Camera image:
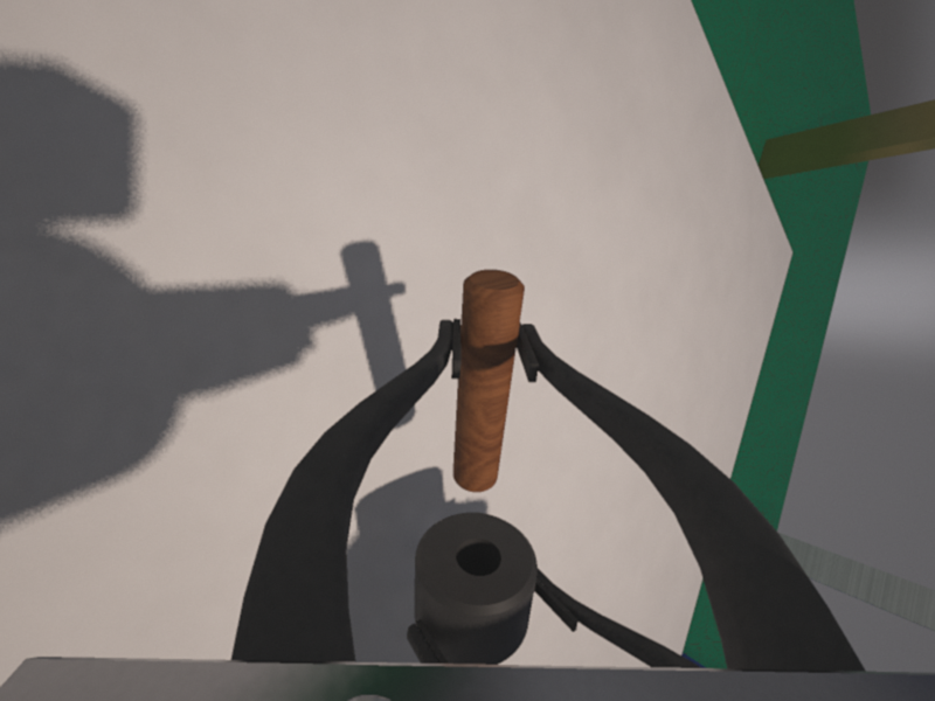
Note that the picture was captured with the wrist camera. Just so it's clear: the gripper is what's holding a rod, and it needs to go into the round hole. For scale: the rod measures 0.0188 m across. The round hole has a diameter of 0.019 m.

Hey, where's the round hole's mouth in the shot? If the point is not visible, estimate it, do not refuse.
[478, 556]
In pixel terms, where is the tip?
[474, 476]
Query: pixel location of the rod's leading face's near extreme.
[473, 491]
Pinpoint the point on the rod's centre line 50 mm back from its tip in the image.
[484, 382]
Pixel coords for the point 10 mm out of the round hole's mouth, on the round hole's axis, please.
[480, 538]
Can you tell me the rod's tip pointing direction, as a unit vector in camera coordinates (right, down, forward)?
[-0.06, 0.83, 0.55]
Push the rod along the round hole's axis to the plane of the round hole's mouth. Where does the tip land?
[470, 533]
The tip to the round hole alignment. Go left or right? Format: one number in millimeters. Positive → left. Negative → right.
-4.3
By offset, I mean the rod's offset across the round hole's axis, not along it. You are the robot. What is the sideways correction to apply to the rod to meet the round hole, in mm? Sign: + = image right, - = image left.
+4.3 mm
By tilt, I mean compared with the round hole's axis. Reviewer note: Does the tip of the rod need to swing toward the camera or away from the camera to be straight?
The tip needs to swing 11.5° toward the camera.
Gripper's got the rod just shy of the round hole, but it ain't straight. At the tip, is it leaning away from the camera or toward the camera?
Away
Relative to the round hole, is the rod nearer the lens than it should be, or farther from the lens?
Farther
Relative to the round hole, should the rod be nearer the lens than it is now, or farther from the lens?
Nearer
